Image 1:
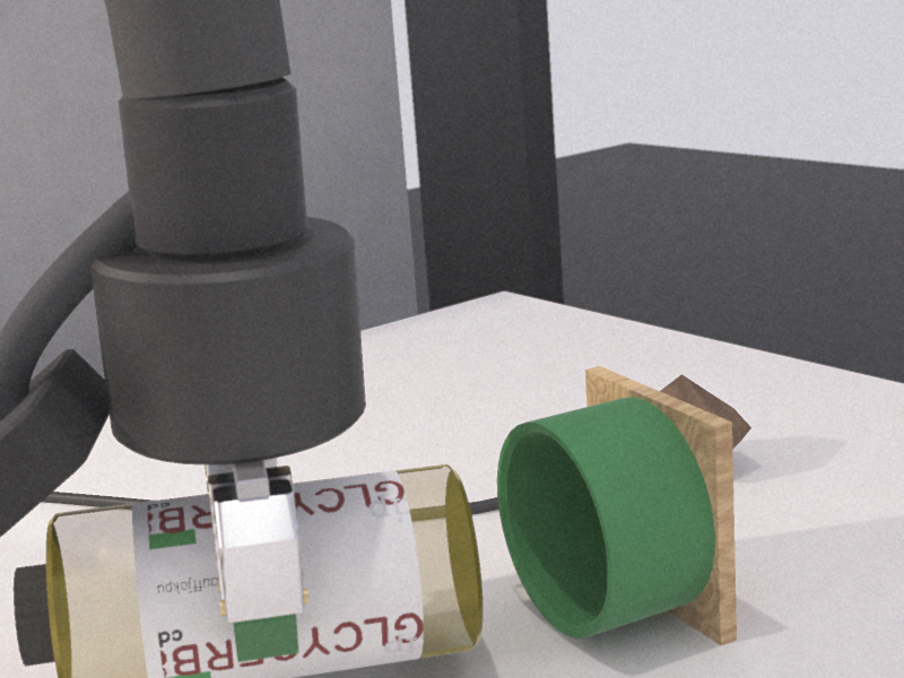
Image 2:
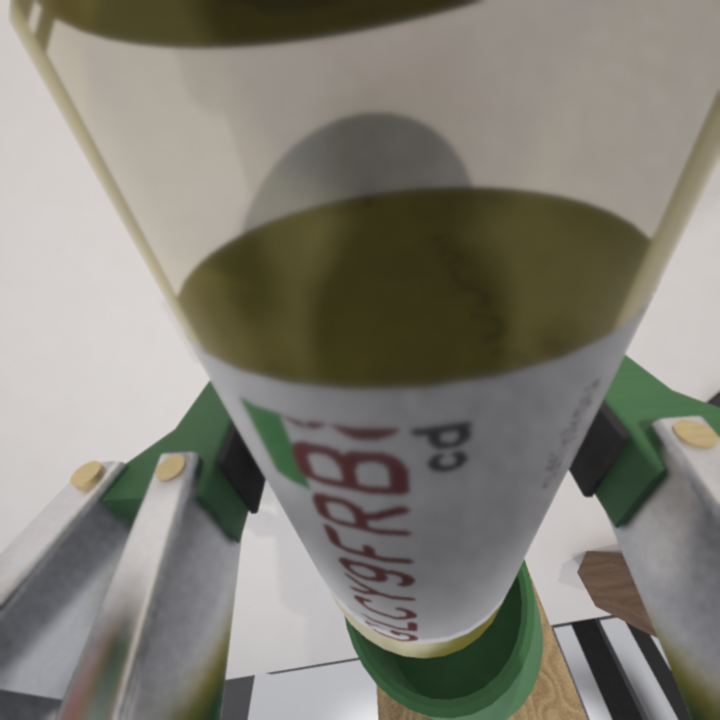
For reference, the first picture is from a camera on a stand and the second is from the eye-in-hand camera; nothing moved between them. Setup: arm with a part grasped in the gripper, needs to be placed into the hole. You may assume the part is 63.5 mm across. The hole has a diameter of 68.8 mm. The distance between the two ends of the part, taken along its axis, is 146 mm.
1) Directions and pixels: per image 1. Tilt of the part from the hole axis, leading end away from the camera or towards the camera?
Towards

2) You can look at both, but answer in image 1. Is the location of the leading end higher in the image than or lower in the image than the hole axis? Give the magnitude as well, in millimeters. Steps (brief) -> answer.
Leading end at (463, 555), hole at (550, 530)
Gap along the axis ≈ 33.0 mm
Pushed straight in, it lands at (546, 531)
Its miss has a component of 0.4 px down in the image
Scale that way ≈ 2.88 px/mm
Offset = 0.4 / 2.88 = 0.1 mm
Answer: Lower, 0.1 mm

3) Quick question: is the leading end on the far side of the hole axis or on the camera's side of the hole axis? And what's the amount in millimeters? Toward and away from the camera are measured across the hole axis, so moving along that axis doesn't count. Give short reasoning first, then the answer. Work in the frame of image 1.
Image 1: leading end at (463, 555), hole at (550, 530)
Image 2: leading end at (409, 537), hole at (427, 575)
Let g be the gap along the axis, d the offset away from image 1's camera, and s the offset downward in image 1
s ≈ 0.1 mm
In image 1 it looks 31.0 mm out along the axis: 0.89 g + 0.45 d = 31.0
In image 2 it looks 3.4 mm across the axis (right is positive): 1.0 d + 0.09 s = 3.4
Solving: g = 33.1 mm, d = 3.4 mm
Answer: Far side, 3.4 mm
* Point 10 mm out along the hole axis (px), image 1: (525, 537)
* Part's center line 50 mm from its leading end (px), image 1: (317, 575)
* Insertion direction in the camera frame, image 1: [0.89, -0.19, 0.42]
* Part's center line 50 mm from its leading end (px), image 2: (404, 456)
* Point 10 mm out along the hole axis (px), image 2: (420, 567)
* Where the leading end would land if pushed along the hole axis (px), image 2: (433, 569)
